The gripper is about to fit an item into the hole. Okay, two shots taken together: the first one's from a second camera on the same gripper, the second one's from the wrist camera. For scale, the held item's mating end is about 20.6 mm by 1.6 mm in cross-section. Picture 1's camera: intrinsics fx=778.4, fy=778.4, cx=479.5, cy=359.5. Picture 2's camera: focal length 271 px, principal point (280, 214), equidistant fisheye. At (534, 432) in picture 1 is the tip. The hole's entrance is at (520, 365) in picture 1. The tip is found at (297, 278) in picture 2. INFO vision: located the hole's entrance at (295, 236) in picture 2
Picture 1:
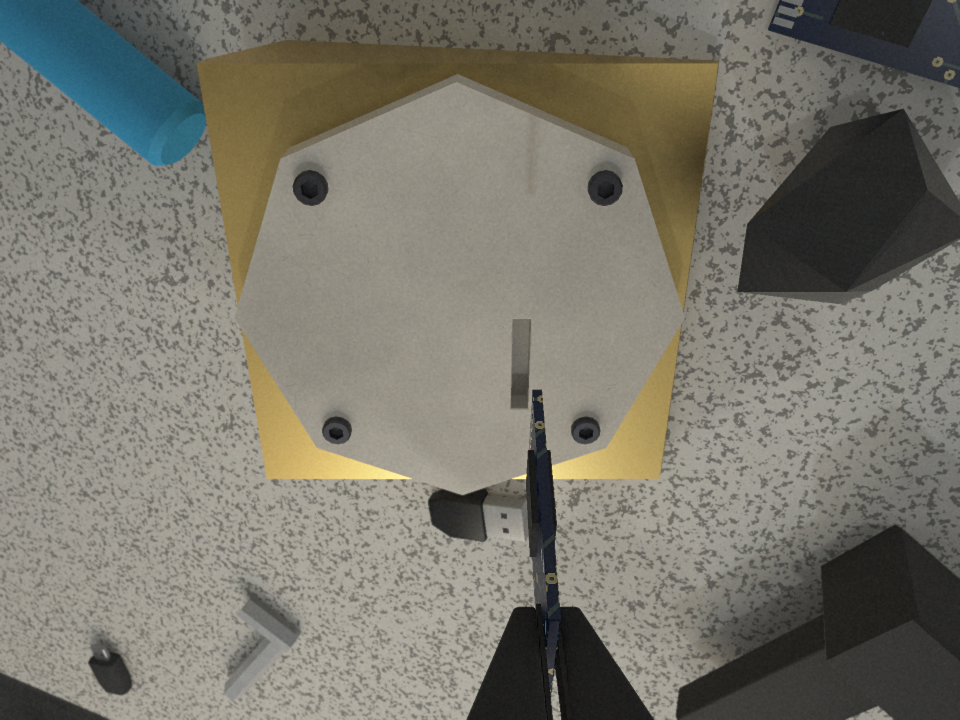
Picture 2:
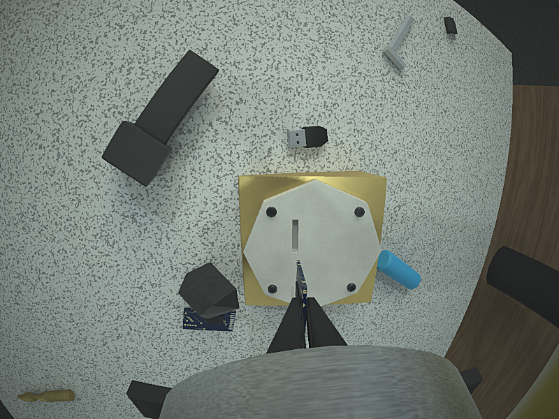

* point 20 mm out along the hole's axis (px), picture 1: (525, 414)
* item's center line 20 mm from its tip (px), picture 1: (540, 526)
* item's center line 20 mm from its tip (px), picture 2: (300, 291)
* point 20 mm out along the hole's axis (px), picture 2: (296, 248)
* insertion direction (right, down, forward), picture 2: [0.00, -0.28, 0.96]
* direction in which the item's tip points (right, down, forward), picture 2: [0.00, -0.08, 1.00]
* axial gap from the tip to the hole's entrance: 40 mm
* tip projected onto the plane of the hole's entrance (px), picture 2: (294, 249)
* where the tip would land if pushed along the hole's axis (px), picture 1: (523, 327)
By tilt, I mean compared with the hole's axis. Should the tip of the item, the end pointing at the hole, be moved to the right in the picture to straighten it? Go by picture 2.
Yes
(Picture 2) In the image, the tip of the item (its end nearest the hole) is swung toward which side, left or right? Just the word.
left
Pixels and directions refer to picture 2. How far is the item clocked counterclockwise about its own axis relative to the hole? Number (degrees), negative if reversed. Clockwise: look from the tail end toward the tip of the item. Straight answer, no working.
0
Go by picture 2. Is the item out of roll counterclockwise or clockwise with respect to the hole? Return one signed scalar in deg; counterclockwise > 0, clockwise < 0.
0
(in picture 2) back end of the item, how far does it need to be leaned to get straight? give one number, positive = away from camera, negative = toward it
+12°
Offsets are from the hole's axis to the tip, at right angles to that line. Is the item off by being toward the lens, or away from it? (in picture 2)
Away from the lens, 9 mm.
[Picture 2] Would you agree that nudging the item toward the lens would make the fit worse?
No
